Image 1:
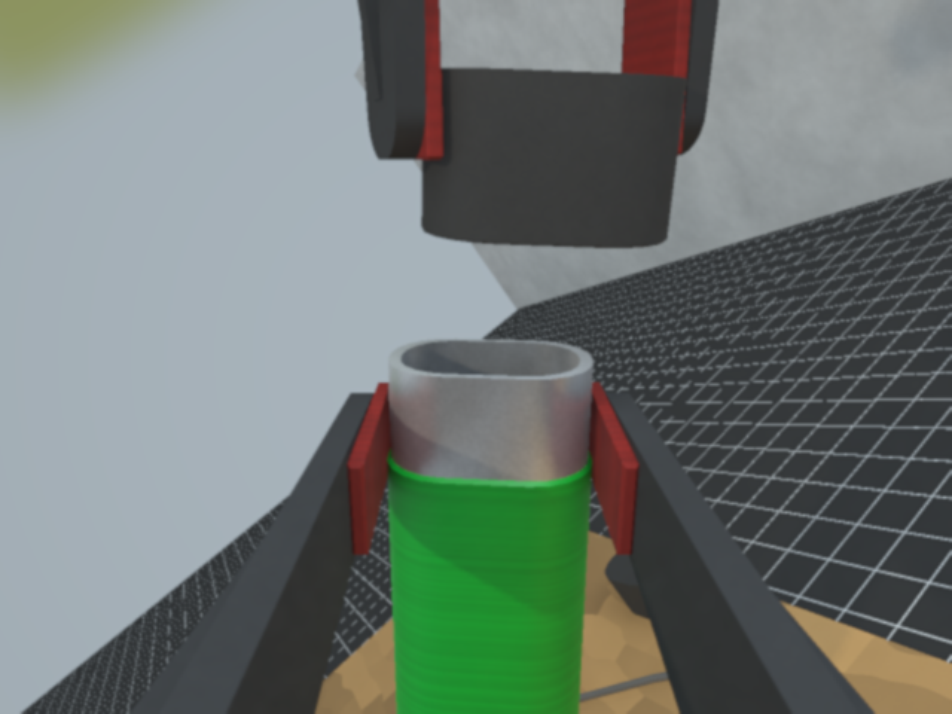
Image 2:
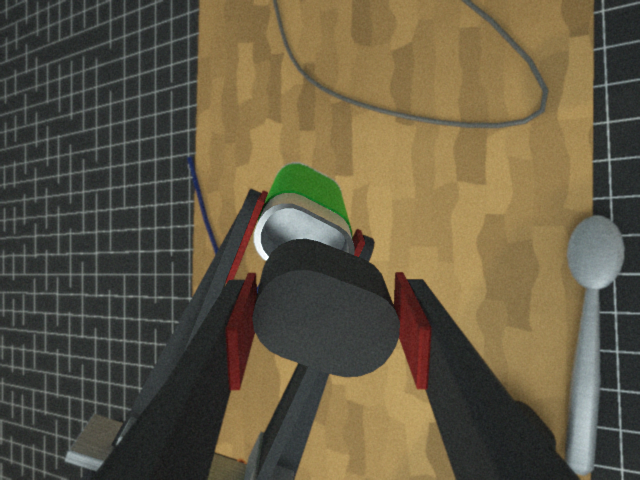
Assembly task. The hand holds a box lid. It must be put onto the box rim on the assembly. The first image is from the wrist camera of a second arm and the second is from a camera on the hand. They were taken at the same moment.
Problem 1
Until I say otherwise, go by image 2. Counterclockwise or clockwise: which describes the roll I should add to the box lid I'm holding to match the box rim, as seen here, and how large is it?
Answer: Clockwise, 5°.

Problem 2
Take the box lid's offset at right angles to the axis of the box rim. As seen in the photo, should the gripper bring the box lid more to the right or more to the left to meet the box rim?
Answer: It should bring it more to the left.

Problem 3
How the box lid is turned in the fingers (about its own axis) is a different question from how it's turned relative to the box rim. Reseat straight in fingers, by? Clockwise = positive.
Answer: -23°

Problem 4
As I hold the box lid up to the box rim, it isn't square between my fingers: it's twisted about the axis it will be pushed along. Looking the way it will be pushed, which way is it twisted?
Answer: Clockwise

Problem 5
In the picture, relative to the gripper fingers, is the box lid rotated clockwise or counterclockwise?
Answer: It's rotated clockwise.

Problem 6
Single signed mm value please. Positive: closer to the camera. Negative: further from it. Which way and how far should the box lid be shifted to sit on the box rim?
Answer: 6.3

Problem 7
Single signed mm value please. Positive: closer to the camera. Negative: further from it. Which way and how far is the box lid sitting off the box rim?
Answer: -6.3

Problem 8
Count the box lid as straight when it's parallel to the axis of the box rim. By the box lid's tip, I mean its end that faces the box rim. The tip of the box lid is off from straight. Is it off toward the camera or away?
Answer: toward
